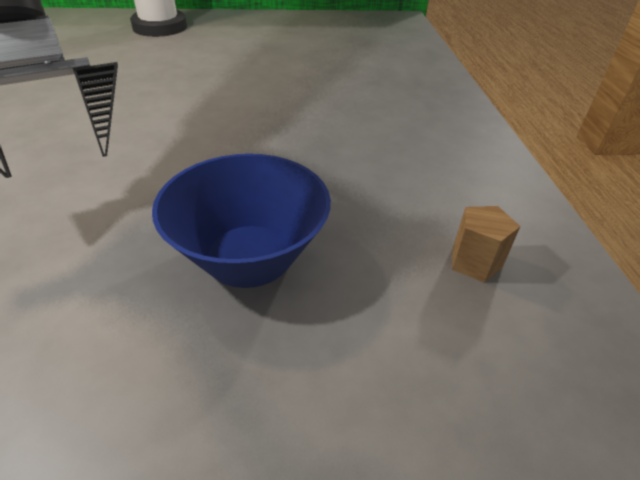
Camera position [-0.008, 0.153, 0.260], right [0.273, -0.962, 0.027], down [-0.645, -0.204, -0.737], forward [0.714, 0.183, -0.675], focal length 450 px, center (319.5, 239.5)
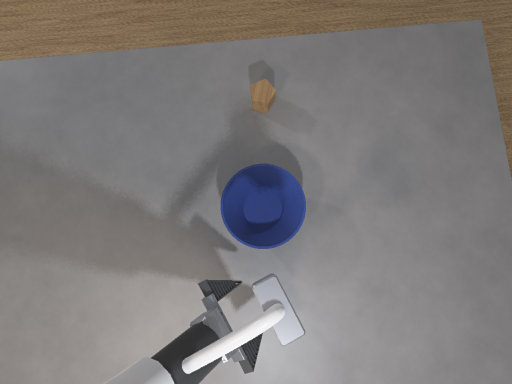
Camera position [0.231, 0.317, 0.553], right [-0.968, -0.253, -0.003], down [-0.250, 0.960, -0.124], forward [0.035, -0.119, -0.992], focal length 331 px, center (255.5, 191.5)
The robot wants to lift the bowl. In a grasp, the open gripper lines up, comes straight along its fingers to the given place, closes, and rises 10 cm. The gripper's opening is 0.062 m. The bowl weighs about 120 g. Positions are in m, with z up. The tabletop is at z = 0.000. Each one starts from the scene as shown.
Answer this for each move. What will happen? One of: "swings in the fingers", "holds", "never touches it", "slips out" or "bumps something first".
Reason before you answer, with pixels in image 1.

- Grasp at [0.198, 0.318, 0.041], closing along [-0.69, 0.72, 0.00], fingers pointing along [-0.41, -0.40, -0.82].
Open fingertips: [125, 246] and [212, 221]
Their height above the table: 0.041 m
Way in: clear.
The fingers overlap it by 0.020 m from their tips.
Width at the pads: 0.012 m
Once gripped, the pads press on it about 15° from head-on.
Weight: about 120 g
Center of mass: [246, 232]
That's more twist than the pads can resist.
Answer: swings in the fingers

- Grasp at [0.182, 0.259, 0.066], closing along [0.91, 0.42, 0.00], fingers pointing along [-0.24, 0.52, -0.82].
Open fingertips: [231, 208] and [233, 274]
Their height above the table: 0.066 m
Way in: clear.
Between the pads: nothing. They close 0.010 m short of it.
Answer: never touches it
